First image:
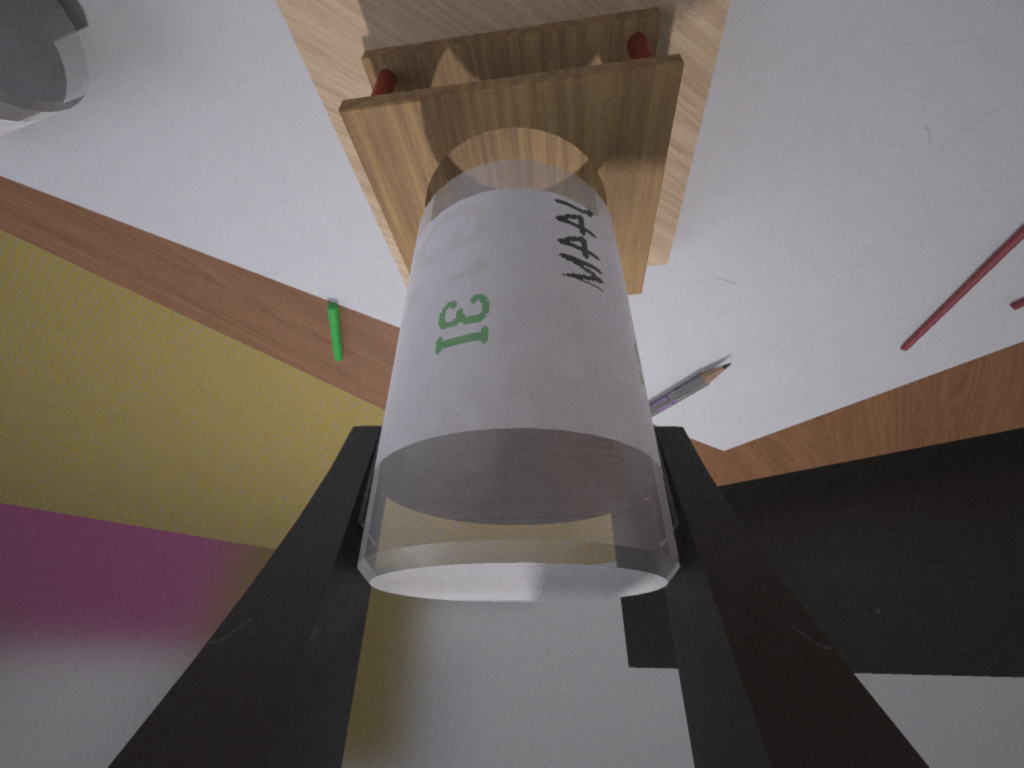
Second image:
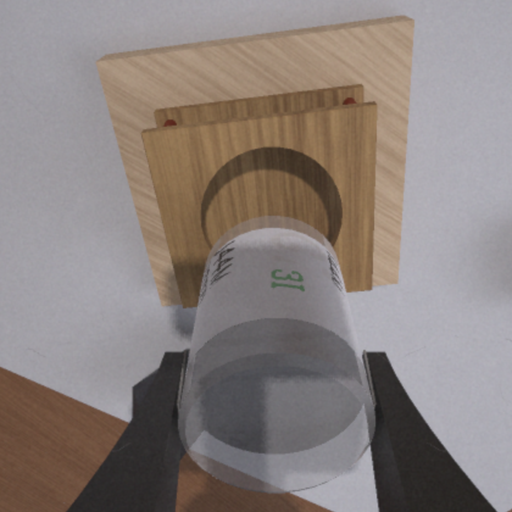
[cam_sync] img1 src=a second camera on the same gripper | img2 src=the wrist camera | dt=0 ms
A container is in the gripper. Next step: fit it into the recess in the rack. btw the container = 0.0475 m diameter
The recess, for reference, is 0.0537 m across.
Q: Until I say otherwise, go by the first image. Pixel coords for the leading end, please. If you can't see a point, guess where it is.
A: (516, 249)
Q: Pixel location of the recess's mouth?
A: (515, 221)
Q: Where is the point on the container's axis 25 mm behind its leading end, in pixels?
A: (516, 327)
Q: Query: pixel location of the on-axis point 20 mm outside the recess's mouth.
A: (515, 267)
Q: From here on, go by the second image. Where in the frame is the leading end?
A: (271, 277)
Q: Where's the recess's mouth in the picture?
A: (271, 220)
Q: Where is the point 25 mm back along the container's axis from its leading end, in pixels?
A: (273, 316)
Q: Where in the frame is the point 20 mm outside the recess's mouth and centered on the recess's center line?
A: (272, 243)
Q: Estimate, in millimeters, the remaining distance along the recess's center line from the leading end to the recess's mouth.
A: 25 mm
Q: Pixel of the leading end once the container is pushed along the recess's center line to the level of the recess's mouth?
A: (270, 245)
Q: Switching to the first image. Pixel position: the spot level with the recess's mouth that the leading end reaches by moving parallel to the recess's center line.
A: (516, 188)
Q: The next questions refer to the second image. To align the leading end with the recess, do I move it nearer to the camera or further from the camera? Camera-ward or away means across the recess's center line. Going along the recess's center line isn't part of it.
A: nearer
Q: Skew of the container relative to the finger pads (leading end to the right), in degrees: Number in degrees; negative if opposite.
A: 0.3
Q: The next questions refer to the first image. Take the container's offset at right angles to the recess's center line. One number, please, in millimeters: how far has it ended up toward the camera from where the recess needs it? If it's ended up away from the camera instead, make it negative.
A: +10 mm
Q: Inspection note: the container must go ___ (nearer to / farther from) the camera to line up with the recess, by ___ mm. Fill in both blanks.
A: Farther from, 10 mm
